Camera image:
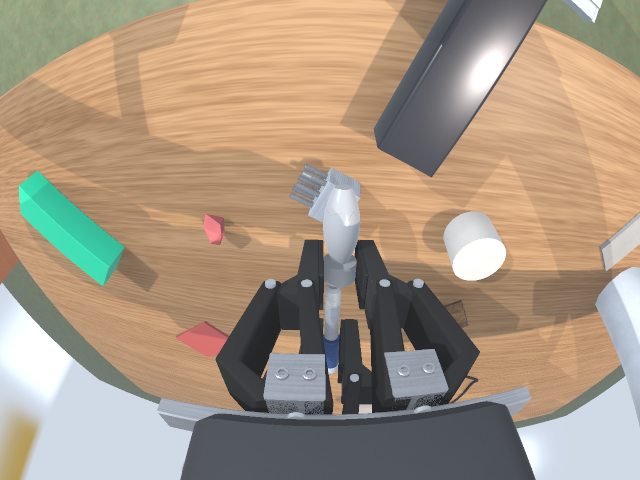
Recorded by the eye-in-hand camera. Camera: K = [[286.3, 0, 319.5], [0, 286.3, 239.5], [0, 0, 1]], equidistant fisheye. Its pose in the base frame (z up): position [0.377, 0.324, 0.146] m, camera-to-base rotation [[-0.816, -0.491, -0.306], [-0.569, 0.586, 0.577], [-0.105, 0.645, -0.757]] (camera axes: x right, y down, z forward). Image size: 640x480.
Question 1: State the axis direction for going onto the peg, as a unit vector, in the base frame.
[-0.57, 0.80, 0.20]
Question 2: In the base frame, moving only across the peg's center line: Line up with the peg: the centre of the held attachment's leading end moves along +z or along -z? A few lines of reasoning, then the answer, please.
Move right ≈ -2.7 mm, along [-0.82, -0.58, -0.03]
Move to the far side ≈ -2.2 mm, along [-0.10, 0.18, -0.98]
z: -2.7 × -0.03 + -2.2 × -0.98 = 2.2 mm
=> +z
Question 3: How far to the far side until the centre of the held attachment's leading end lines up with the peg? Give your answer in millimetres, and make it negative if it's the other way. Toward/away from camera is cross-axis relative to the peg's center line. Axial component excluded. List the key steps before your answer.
Leading end at (338, 277), peg at (333, 286)
Gap along the axis ≈ 4.6 mm
Pushed straight on, it lands at (338, 284)
Its miss has a component of 2.4 px to the far side
Scale that way ≈ 1.09 px/mm
Offset = 2.4 / 1.09 = 2.2 mm
=> -2.2
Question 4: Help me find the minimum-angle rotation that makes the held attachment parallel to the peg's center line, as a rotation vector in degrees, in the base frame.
[0, 0, 0]
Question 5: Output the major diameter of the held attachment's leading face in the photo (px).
32 px
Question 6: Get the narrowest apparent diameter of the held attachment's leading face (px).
19 px
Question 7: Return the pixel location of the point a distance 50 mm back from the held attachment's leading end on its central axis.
(343, 191)
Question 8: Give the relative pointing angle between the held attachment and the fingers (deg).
90°
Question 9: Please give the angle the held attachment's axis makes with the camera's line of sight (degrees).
54°
